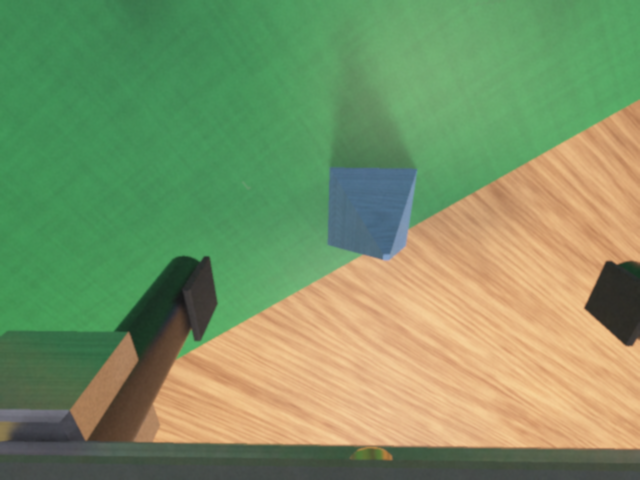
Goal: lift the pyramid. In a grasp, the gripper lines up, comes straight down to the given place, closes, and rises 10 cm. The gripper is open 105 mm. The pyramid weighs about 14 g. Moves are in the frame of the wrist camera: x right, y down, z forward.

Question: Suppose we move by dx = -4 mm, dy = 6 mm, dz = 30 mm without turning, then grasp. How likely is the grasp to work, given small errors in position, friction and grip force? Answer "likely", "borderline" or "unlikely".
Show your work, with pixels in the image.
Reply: Open fingertips: [230, 285] and [514, 288]
Their height above the table: 23 mm
Way in: clear.
Between the pads: nothing. They close 7 mm to the side of it.
Answer: unlikely

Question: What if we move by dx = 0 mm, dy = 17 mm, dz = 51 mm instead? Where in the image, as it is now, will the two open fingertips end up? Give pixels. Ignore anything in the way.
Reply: [252, 305] and [495, 307]

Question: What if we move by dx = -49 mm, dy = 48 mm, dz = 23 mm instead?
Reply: [94, 410] and [396, 413]

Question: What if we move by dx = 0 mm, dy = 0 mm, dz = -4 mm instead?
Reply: [210, 282] and [604, 286]
